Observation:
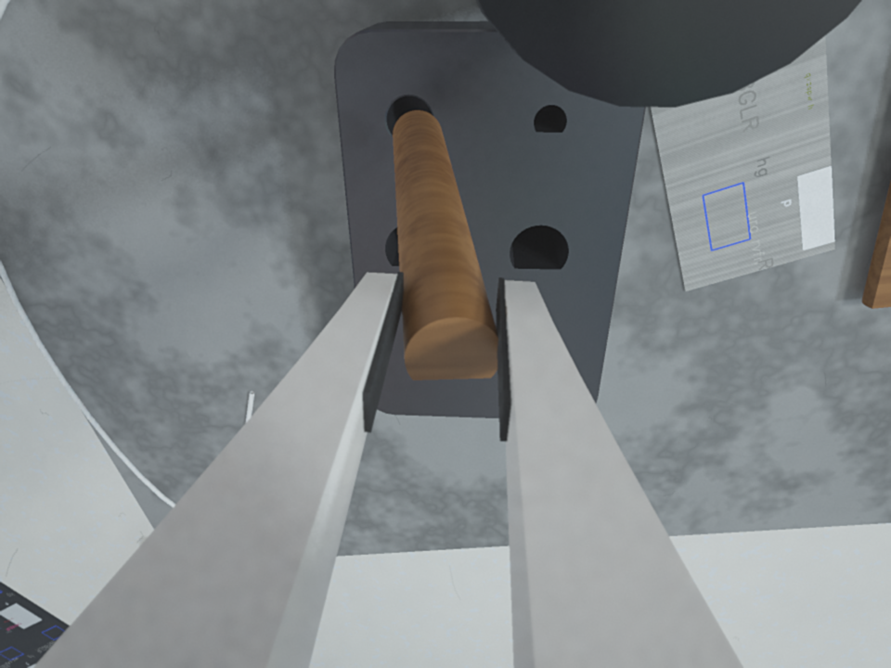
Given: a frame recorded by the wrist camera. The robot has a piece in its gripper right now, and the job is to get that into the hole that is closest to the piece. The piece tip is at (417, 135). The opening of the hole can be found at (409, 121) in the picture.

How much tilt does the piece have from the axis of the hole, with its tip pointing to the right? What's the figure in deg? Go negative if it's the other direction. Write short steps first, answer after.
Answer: Tip at (417, 135)
50 mm back along its center line: (431, 220)
If it were straight, that would be at (390, 200)
The difference has a component of 40.1 px to the right
At about 5.46 px/mm, that's 40.1 / 5.46 = 7.3 mm
Its tail end leans asin(7.3 / 50) = 8° that way, so its tip points to the left
Final answer: -8

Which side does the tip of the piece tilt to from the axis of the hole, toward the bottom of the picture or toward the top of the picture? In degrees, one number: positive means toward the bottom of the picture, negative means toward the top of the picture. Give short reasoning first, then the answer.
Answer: Tip at (417, 135)
50 mm back along its center line: (431, 220)
If it were straight, that would be at (390, 200)
The difference has a component of 20.7 px toward the bottom of the picture
At about 5.28 px/mm, that's 20.7 / 5.28 = 3.9 mm
Its tail end leans asin(3.9 / 50) = 4° that way, so its tip points toward the top of the picture
Final answer: -4

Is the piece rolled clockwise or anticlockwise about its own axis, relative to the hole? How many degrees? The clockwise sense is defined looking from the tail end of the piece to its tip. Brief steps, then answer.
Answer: Across its tip, its midline runs from (392, 135) to (442, 136)
Matched to the hole, that would run from (392, 136) to (442, 135)
So it's rolled about 2° clockwise
Final answer: 2° clockwise

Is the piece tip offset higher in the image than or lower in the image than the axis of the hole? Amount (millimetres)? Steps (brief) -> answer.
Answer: Tip at (417, 135), hole at (409, 121)
Gap along the axis ≈ 25.2 mm
Pushed straight in, it lands at (426, 115)
Its miss has a component of 5.5 px toward the top of the picture
Scale that way ≈ 3.6 px/mm
Offset = 5.5 / 3.6 = 1.5 mm
Final answer: 1.5 mm higher

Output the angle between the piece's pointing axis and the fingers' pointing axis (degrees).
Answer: 10

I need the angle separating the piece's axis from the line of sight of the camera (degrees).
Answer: 17

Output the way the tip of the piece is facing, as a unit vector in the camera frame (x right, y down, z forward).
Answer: [-0.09, -0.58, 0.81]

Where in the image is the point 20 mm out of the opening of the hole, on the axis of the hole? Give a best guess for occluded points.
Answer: (400, 137)

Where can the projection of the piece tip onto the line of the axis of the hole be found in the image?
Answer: (398, 141)
